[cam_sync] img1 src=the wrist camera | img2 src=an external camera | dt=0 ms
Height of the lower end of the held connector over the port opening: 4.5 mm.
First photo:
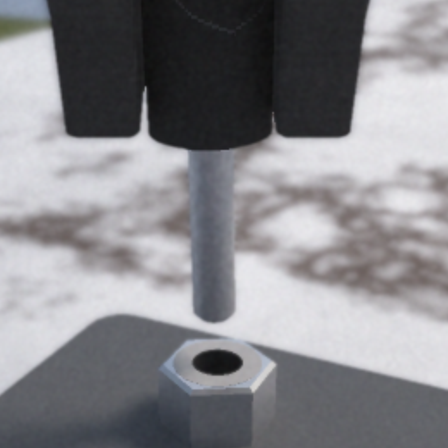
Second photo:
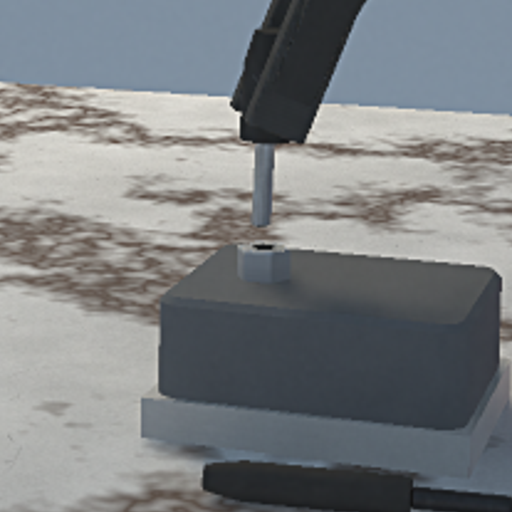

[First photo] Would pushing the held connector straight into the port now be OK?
Not yet. Move the held connector 0.8 mm nearer to the camera. Then push it straight in.
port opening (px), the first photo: [217, 362]
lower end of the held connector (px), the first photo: [214, 315]
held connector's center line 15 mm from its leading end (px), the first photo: [211, 163]
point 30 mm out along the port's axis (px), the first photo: [218, 41]
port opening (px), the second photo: [264, 247]
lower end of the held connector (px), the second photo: [260, 225]
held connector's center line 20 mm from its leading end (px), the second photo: [266, 129]
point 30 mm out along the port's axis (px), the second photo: [266, 101]
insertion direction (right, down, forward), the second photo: [-0.01, 0.99, 0.12]
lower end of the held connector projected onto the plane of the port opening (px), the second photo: [260, 247]
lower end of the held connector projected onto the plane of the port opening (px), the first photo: [214, 358]

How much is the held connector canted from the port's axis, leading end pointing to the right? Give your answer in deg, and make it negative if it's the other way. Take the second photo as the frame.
-2

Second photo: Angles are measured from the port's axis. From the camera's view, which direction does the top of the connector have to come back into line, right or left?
Left

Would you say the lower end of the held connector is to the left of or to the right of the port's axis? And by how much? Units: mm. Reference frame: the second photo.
0.7 mm left

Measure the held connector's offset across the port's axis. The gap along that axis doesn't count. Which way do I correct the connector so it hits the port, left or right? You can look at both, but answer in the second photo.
right
